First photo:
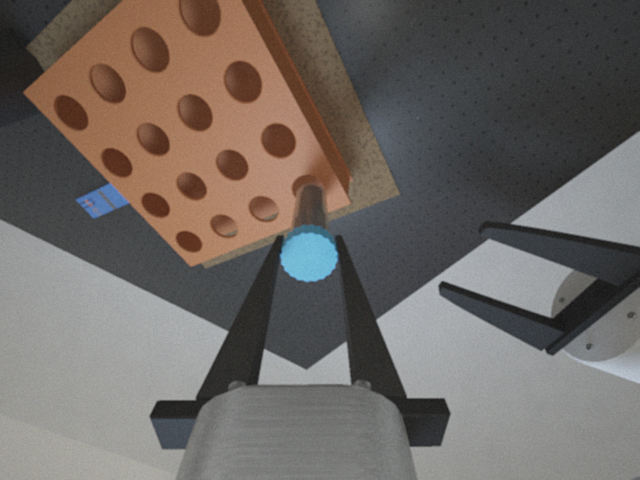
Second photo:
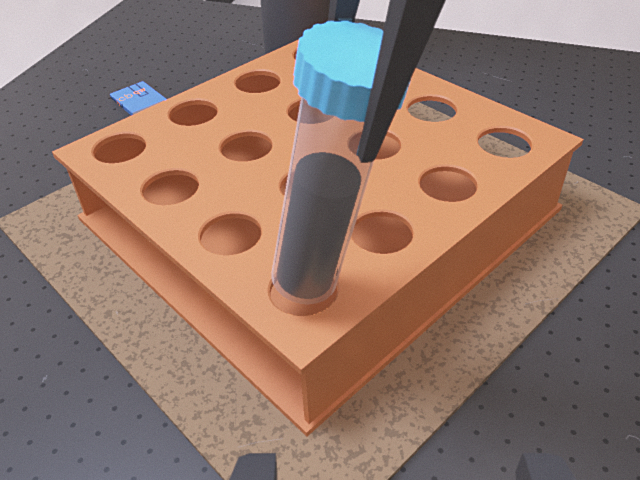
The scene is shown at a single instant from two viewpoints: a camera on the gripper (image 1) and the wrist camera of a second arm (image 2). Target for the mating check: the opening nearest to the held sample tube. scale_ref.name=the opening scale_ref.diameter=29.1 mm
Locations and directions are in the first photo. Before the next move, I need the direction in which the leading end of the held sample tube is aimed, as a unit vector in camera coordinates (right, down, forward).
[-0.01, -0.46, 0.89]
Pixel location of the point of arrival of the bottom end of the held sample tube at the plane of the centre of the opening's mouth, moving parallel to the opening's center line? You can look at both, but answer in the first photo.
(313, 190)
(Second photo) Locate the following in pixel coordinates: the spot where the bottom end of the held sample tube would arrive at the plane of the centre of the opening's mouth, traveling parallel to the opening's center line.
(305, 296)
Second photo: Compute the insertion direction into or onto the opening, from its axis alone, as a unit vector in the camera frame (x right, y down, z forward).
[0.03, 0.72, 0.69]
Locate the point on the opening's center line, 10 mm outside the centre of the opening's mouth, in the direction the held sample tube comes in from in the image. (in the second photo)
(302, 271)
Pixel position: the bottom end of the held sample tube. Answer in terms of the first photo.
(311, 196)
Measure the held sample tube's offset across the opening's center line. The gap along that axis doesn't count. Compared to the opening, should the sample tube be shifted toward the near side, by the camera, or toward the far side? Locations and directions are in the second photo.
Toward the far side, 4.6 mm.
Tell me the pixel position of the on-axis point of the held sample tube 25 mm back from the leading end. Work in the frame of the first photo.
(311, 207)
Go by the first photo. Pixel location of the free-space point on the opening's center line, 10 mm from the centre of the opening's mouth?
(306, 195)
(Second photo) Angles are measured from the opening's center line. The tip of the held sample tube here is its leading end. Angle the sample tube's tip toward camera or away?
toward
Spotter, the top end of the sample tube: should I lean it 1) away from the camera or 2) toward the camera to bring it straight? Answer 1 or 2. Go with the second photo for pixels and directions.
1
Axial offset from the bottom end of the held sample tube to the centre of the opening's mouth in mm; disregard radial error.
10.8 mm
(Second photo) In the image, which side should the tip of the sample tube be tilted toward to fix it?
Right
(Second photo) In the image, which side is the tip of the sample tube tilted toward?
Left
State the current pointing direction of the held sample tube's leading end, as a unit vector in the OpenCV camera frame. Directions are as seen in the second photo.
[-0.16, 0.66, 0.74]
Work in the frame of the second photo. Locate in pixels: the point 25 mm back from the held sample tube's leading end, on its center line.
(313, 238)
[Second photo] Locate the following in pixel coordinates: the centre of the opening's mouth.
(303, 288)
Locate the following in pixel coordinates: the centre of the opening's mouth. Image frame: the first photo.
(308, 190)
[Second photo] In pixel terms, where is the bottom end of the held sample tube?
(303, 278)
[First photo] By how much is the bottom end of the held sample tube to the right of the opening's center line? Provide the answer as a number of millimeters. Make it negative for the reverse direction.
4.5
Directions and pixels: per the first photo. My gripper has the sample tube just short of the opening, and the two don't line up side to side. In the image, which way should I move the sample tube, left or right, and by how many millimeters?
Left, 4.5 mm
